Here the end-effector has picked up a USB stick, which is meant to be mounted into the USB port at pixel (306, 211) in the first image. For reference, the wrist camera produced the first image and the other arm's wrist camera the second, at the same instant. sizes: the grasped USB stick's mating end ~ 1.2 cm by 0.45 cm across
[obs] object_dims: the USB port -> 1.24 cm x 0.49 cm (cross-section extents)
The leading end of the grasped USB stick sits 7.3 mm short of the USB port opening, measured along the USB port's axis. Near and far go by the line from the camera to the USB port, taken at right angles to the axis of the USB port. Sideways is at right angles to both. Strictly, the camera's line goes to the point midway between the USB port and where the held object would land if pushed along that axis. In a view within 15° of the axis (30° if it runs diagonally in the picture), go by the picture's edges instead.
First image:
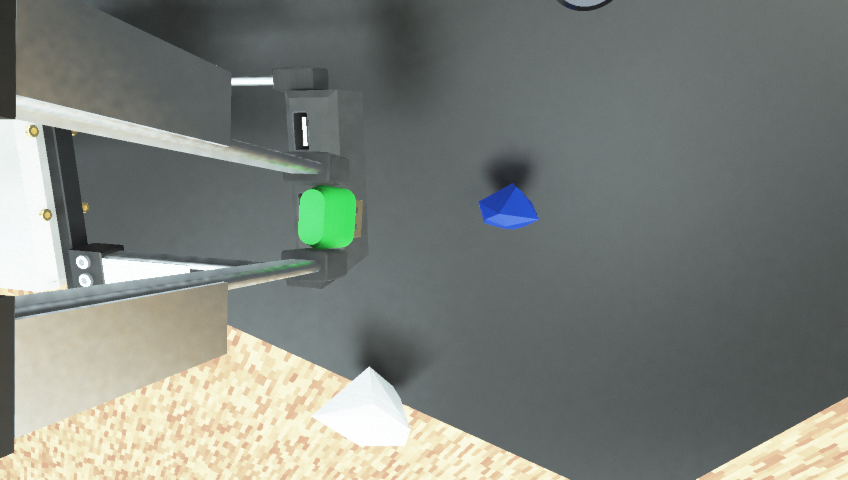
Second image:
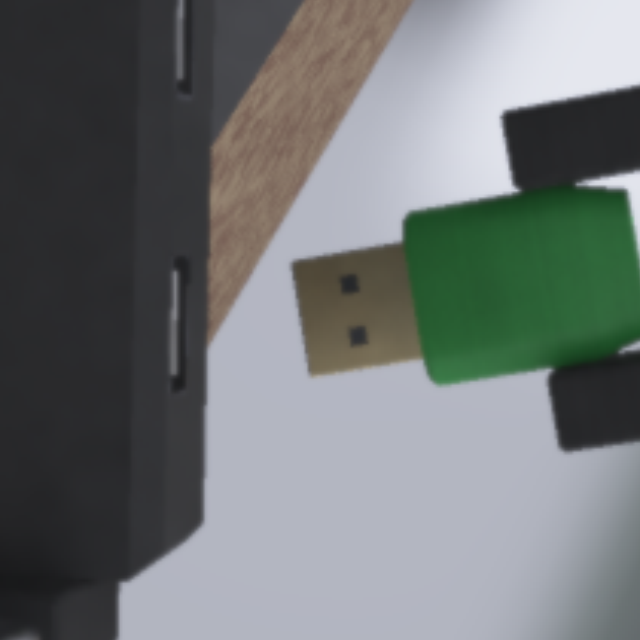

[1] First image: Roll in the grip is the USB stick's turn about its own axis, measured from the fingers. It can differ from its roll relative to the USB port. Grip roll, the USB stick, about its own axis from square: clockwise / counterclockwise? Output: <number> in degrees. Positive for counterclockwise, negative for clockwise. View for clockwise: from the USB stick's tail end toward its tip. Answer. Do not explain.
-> -2
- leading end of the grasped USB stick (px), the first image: [355, 218]
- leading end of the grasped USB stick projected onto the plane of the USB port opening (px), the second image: [234, 316]
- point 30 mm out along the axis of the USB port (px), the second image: [509, 335]

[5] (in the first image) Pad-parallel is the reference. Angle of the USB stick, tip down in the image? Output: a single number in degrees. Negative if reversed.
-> 0

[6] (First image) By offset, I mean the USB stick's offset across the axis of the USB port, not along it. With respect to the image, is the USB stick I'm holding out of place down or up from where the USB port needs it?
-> down

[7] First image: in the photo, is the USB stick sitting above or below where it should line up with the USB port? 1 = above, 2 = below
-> 2
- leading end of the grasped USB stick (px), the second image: [304, 319]
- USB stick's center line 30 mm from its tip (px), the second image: [595, 269]

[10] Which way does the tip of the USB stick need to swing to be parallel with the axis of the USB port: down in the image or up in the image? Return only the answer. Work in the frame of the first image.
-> up

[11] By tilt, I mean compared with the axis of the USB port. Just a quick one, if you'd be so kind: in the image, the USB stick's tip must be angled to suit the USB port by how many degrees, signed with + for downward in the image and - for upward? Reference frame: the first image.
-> -10°
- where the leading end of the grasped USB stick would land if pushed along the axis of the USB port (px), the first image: [362, 214]

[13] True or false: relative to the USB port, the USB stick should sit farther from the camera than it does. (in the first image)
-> True

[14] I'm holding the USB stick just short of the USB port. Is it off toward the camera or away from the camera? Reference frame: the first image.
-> It's off toward the camera.
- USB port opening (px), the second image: [179, 324]

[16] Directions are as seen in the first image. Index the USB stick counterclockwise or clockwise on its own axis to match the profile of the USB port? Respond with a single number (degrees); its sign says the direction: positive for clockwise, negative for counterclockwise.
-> -2

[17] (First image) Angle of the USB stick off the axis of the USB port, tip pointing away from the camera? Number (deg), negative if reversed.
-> 5

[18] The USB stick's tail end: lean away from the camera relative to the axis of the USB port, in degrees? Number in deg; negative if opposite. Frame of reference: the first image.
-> -5
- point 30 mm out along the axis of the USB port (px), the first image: [263, 228]
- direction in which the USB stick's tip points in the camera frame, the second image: [-0.97, 0.17, 0.18]
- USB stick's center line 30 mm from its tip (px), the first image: [318, 217]

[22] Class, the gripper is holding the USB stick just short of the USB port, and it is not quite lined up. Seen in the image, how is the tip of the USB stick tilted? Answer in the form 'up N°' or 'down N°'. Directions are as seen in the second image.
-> down 11°

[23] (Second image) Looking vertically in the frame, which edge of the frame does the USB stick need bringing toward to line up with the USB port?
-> The bottom edge
